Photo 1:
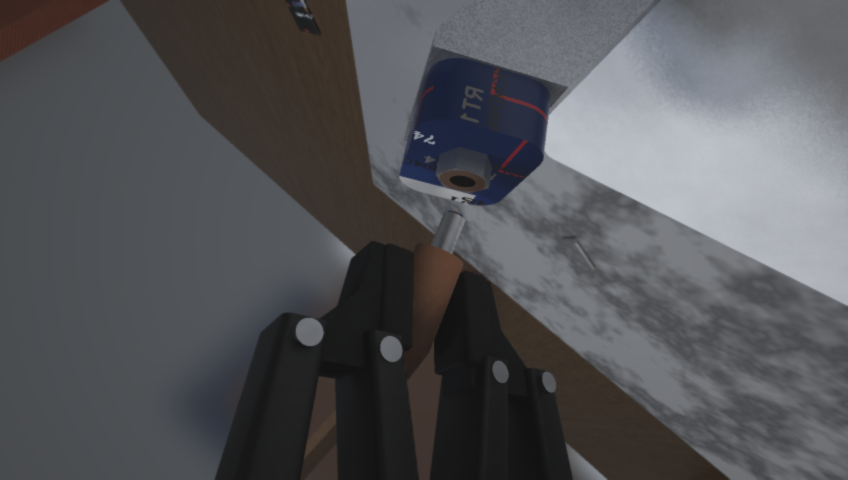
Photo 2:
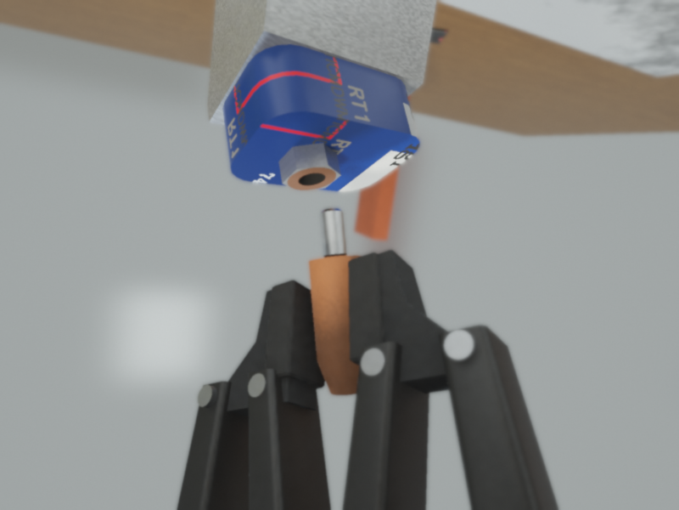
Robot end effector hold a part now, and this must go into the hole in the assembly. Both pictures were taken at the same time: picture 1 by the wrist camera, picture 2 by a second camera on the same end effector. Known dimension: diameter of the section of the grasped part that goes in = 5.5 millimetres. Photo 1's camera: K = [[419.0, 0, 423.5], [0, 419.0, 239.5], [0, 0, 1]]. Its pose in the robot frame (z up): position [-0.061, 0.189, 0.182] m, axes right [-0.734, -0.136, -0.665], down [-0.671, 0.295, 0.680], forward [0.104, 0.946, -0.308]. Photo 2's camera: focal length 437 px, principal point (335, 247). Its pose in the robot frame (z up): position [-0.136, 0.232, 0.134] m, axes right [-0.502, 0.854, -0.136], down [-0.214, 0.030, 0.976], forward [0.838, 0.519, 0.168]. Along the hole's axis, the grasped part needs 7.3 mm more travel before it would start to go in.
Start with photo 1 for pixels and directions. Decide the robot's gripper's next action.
Tilt the part's back end 11° to the right, pivoting on its tip. Shift the part 0.0033 m nearer to the camera. Then guide it straight in.
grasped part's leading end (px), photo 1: (455, 214)
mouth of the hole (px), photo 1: (462, 181)
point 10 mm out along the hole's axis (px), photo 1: (455, 220)
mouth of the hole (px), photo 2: (311, 179)
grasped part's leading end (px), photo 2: (330, 209)
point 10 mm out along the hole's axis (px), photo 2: (319, 220)
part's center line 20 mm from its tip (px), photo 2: (339, 299)
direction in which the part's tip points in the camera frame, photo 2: [-0.10, -0.99, 0.10]
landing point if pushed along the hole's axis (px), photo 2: (325, 179)
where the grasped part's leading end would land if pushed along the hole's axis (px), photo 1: (460, 186)
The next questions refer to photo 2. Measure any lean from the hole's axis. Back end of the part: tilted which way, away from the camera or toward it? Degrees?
Away from the camera, 10°
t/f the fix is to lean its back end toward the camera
true
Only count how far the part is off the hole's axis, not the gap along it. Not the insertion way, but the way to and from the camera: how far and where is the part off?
1.6 mm too far from the camera
